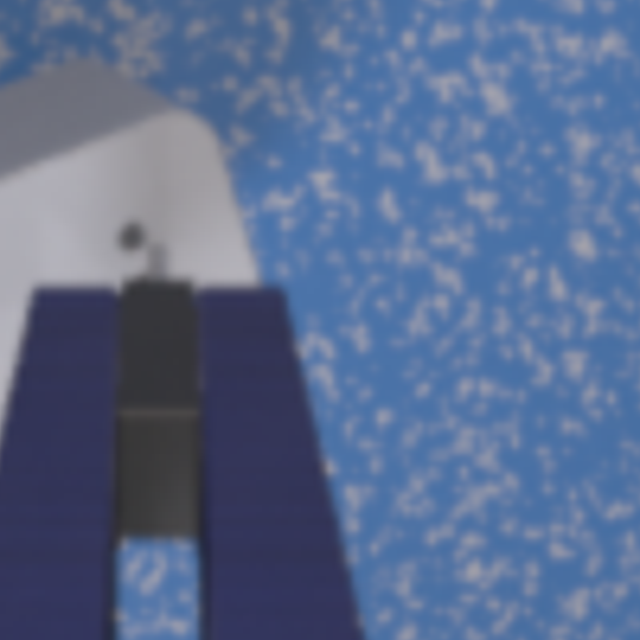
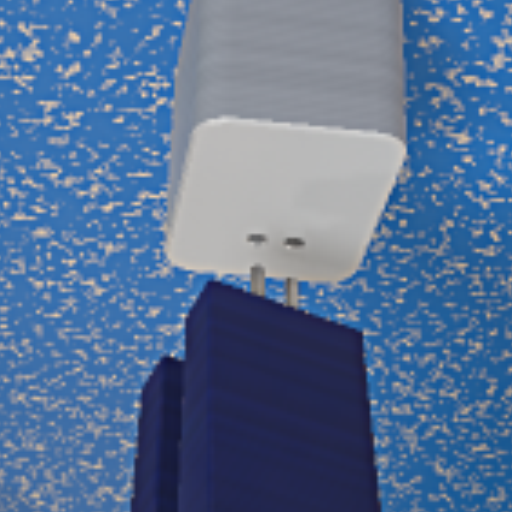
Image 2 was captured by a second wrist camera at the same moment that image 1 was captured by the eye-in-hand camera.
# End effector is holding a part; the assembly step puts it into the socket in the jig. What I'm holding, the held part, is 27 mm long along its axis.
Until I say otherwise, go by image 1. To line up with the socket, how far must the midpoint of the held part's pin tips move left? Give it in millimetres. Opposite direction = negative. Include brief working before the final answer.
Leading end at (158, 277), socket at (140, 262)
Gap along the axis ≈ 3.7 mm
Pushed straight in, it lands at (140, 263)
Its miss has a component of 0.7 px left
Scale that way ≈ 14.43 px/mm
Offset = 0.7 / 14.43 = 0.0 mm
Answer: 0.0
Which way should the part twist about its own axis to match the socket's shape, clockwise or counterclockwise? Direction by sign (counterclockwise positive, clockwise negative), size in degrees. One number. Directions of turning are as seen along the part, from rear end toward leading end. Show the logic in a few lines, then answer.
Across its leading end, its midline runs from (148, 277) to (168, 277)
Matched to the socket, that would run from (148, 280) to (167, 275)
So it's rolled about 16° clockwise
Answer: +16
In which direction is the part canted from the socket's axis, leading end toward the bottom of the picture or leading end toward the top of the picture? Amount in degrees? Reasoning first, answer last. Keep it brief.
Leading end at (158, 277)
20 mm back along its center line: (158, 419)
If it were straight, that would be at (272, 370)
The difference has a component of 43.3 px toward the bottom of the picture
At about 16.7 px/mm, that's 43.3 / 16.7 = 2.6 mm
Its rear end leans asin(2.6 / 20) = 7° that way, so its leading end points toward the top of the picture
Answer: 7 degrees up
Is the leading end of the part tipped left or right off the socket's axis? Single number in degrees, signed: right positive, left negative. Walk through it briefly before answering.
Leading end at (158, 277)
20 mm back along its center line: (158, 419)
If it were straight, that would be at (272, 370)
The difference has a component of 107.0 px left
At about 16.74 px/mm, that's 107.0 / 16.74 = 6.4 mm
Its rear end leans asin(6.4 / 20) = 19° that way, so its leading end points right
Answer: +19
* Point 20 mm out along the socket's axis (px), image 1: (249, 350)
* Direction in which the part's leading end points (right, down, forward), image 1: [0.00, -0.33, 0.94]
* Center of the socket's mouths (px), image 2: (275, 242)
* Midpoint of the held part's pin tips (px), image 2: (274, 276)
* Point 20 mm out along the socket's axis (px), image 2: (271, 442)
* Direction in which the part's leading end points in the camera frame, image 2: [0.00, -0.53, 0.85]
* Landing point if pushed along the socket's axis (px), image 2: (275, 241)
